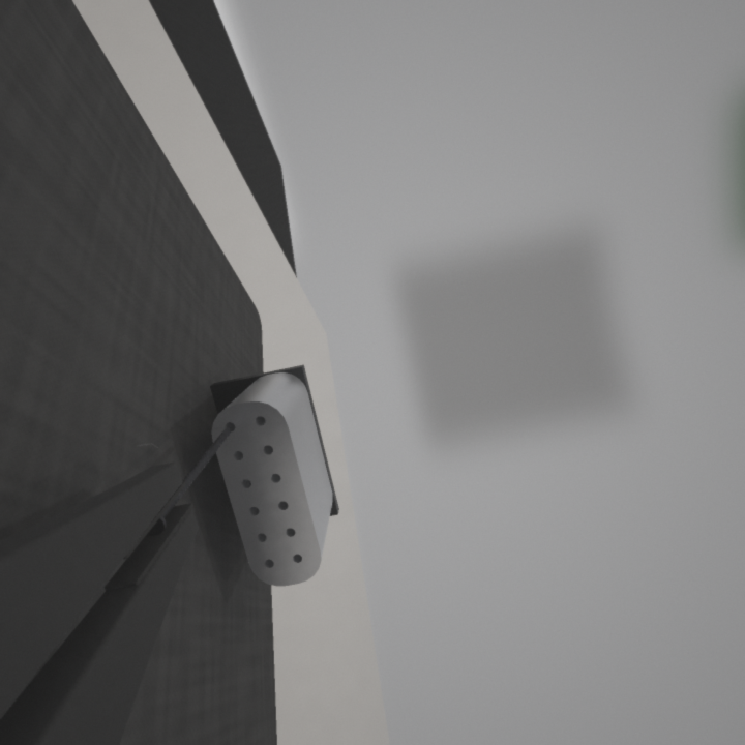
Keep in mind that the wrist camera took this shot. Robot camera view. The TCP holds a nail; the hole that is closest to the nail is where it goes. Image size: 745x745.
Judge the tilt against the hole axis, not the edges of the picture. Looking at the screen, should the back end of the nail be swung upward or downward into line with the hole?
upward
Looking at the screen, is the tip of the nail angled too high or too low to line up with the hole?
Too high
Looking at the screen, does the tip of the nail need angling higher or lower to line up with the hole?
Lower
